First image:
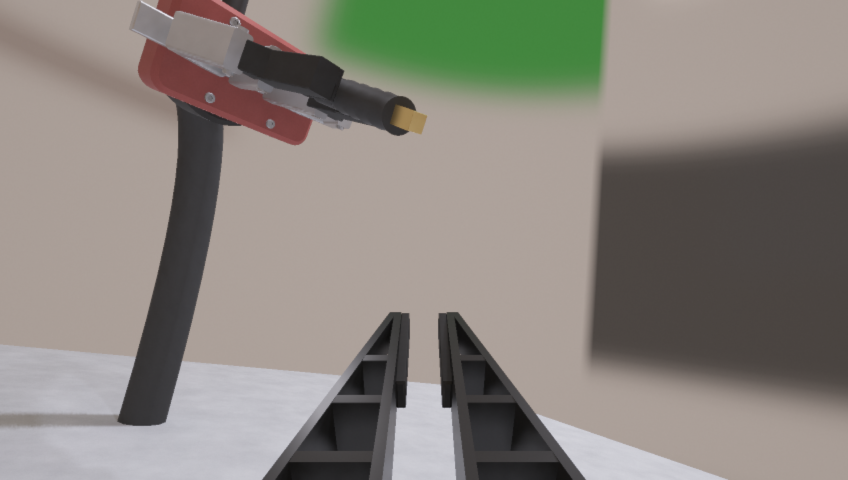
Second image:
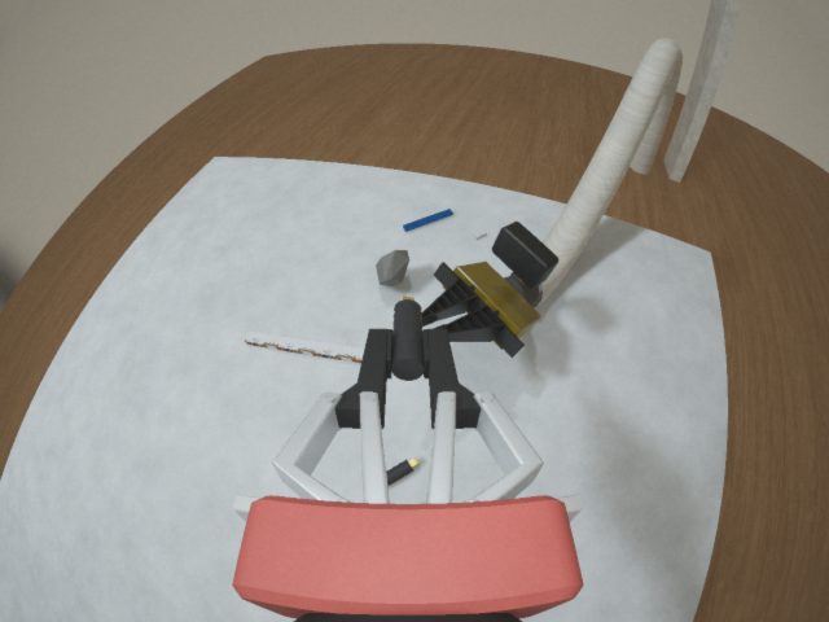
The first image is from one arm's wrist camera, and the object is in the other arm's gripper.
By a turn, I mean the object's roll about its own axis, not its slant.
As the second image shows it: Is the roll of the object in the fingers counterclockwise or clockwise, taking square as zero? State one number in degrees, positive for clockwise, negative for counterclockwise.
10
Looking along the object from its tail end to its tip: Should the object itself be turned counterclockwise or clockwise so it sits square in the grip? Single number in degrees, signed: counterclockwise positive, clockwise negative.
10
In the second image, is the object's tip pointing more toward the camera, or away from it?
away
